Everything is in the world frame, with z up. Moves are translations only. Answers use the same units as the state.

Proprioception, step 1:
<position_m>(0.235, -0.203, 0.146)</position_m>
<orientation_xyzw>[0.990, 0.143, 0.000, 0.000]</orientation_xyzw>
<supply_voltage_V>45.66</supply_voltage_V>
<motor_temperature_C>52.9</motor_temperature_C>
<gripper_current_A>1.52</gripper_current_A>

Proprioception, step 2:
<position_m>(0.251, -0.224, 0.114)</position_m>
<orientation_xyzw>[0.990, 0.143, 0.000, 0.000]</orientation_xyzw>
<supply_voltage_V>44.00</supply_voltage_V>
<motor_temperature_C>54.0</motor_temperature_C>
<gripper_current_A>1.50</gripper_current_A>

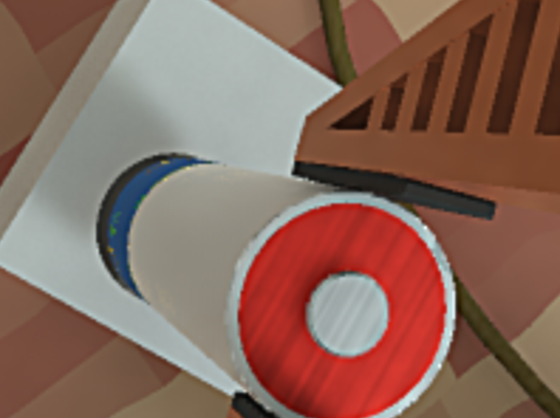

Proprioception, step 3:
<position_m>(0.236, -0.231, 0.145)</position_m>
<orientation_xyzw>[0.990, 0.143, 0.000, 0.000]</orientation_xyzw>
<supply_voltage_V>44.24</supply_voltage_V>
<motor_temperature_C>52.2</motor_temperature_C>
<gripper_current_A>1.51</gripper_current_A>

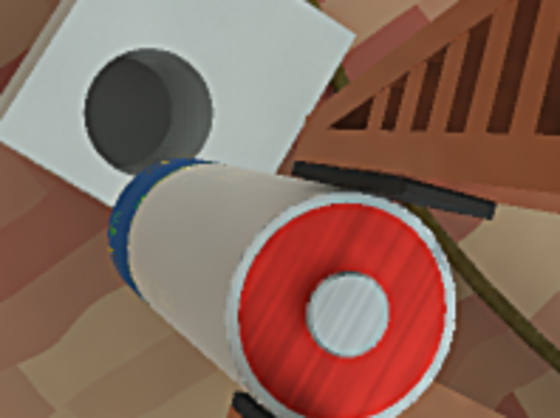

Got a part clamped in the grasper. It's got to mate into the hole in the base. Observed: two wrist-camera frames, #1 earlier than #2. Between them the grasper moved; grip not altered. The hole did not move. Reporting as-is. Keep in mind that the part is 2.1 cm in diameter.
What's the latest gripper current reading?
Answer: 1.51 A
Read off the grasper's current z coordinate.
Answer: 0.145
